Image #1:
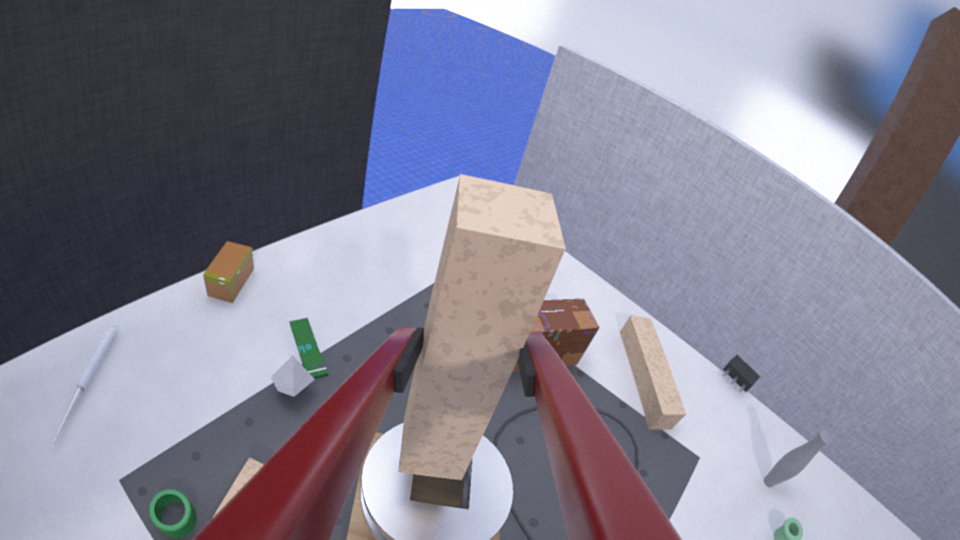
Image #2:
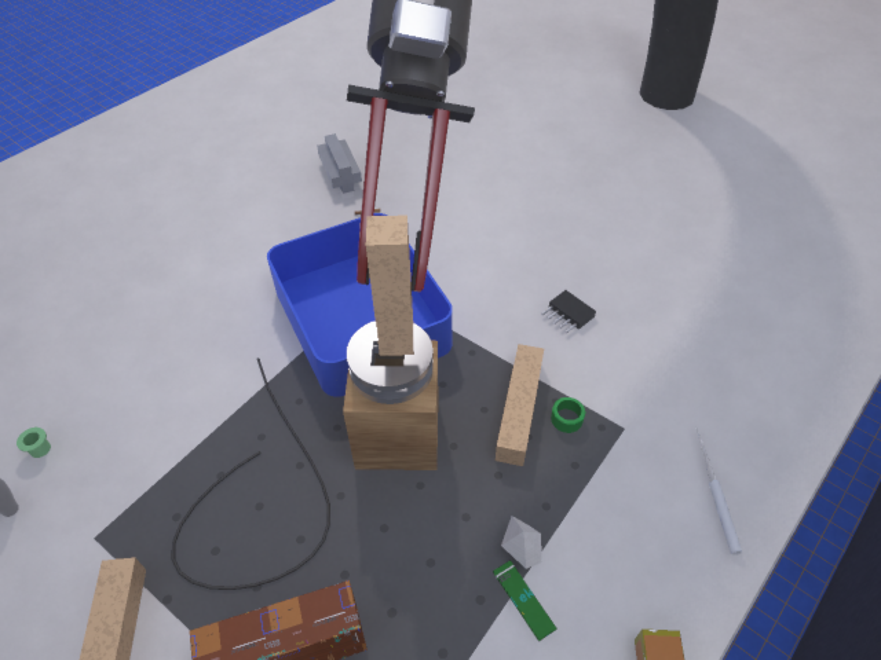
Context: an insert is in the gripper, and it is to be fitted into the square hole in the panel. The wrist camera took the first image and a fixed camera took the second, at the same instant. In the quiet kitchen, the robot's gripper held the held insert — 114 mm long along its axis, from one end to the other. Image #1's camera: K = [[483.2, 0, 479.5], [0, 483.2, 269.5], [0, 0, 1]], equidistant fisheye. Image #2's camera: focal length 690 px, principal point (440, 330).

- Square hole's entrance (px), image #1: (442, 478)
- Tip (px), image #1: (431, 449)
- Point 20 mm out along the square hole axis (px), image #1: (450, 459)
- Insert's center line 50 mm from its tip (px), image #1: (456, 374)
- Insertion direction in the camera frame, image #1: [-0.23, 0.73, 0.64]
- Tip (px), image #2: (396, 341)
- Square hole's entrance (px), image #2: (388, 353)
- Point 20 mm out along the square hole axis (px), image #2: (386, 336)
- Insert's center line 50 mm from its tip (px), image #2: (393, 297)
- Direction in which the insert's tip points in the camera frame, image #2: [0.00, 0.61, 0.79]
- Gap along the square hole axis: 18.9 mm
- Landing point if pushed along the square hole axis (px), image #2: (398, 357)
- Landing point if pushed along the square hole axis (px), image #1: (425, 468)

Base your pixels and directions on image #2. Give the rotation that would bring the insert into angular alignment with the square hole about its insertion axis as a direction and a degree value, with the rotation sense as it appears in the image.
clockwise 3 deg

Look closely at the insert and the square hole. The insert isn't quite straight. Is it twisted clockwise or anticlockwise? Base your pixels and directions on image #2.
anticlockwise

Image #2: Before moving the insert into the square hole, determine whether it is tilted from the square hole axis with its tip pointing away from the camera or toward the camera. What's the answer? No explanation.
Away

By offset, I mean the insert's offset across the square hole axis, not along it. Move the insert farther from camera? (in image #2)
Yes

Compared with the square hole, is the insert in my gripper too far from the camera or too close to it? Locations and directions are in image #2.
It's too close to the camera.
